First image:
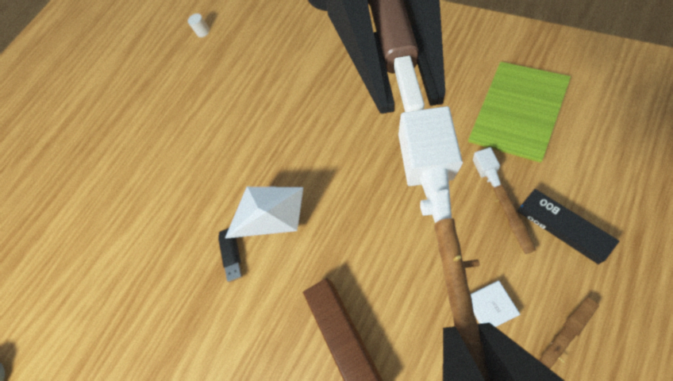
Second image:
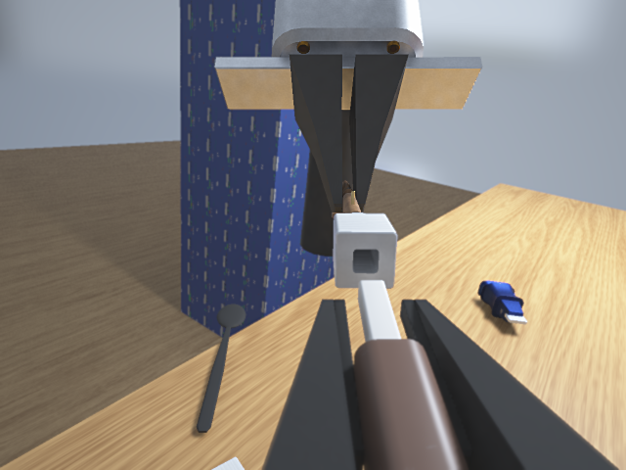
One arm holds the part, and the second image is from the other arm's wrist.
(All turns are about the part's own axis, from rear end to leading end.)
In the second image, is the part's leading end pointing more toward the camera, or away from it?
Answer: Toward
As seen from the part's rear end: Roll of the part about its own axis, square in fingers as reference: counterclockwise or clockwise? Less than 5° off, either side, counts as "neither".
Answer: neither
